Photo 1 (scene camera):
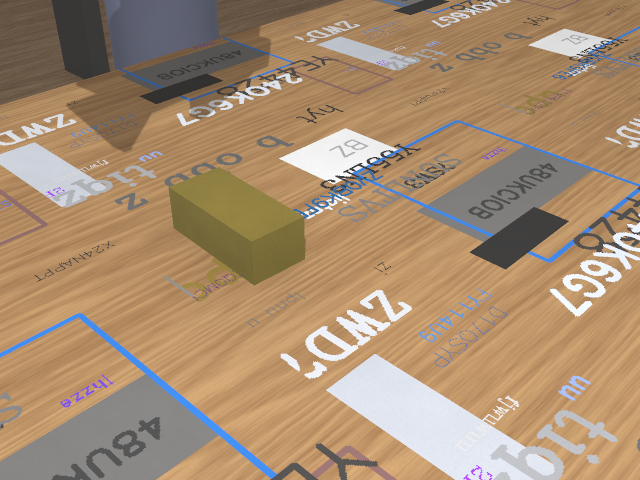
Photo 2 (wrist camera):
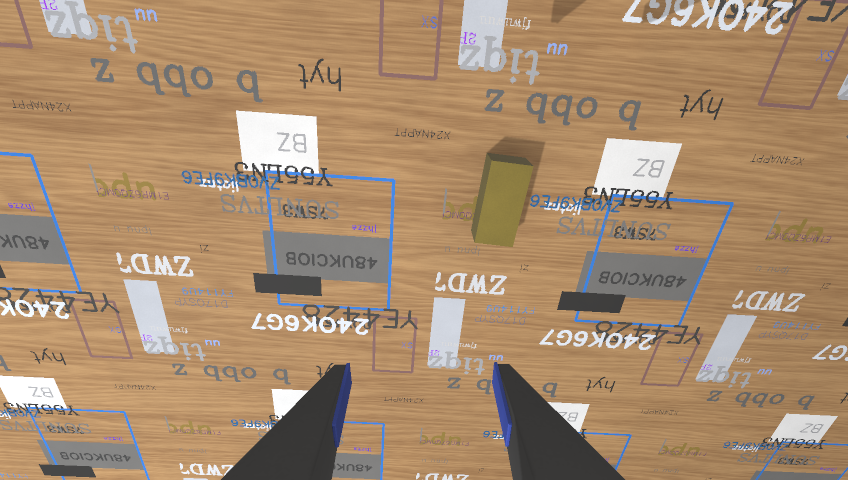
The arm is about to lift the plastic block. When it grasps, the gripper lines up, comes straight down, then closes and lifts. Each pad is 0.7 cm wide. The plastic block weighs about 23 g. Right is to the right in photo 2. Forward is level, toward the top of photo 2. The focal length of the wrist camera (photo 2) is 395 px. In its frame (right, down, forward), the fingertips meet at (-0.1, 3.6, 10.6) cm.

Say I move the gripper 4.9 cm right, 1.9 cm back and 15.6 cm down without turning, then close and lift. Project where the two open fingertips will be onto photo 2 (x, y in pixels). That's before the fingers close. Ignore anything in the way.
(468, 216) and (527, 216)

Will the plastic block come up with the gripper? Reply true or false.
true
